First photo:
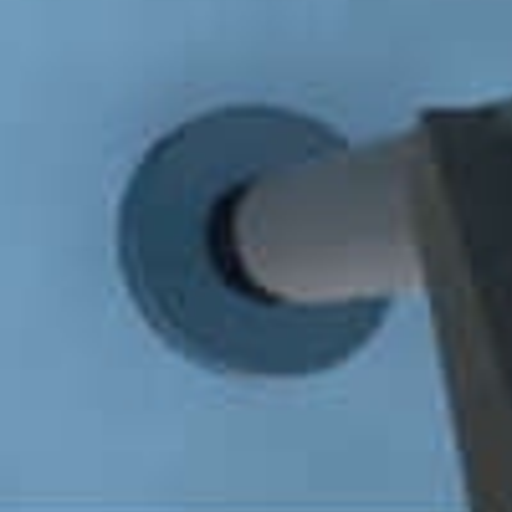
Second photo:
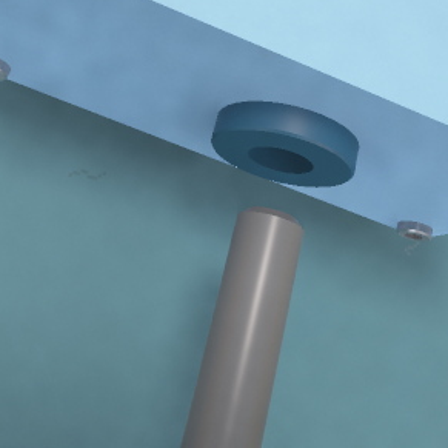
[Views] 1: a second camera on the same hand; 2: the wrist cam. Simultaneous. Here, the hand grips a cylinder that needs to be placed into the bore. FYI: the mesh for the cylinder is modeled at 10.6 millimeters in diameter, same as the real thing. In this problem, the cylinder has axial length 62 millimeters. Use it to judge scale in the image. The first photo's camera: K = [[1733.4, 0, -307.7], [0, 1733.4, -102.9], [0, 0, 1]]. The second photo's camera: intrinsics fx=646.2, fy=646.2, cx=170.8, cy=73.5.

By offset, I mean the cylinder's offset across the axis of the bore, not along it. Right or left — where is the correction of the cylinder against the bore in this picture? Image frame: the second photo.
Left
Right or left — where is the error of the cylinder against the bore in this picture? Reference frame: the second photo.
Right
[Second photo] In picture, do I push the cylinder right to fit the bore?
No
